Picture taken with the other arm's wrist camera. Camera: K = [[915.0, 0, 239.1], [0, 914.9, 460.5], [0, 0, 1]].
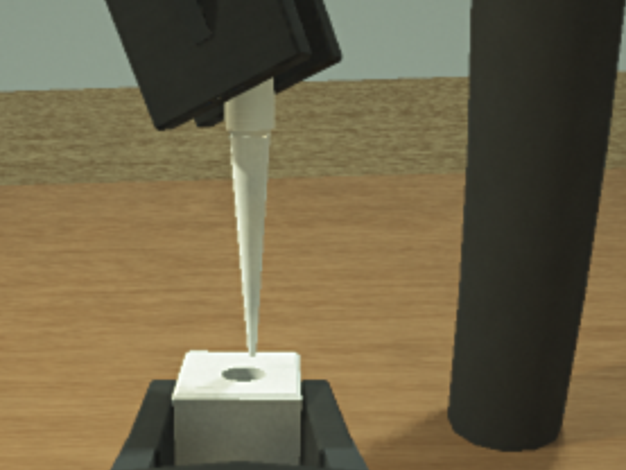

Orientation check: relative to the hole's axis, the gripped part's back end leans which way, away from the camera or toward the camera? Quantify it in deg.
1° toward
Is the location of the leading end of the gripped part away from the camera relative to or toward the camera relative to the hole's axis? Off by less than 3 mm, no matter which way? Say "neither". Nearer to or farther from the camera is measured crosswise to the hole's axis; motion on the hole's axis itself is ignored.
away
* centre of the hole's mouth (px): (243, 374)
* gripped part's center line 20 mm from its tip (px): (251, 240)
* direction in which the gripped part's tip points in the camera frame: [0.02, 0.91, 0.42]
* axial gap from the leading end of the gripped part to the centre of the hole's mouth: 2 mm
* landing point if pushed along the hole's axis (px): (252, 365)
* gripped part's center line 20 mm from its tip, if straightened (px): (252, 240)
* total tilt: 1°
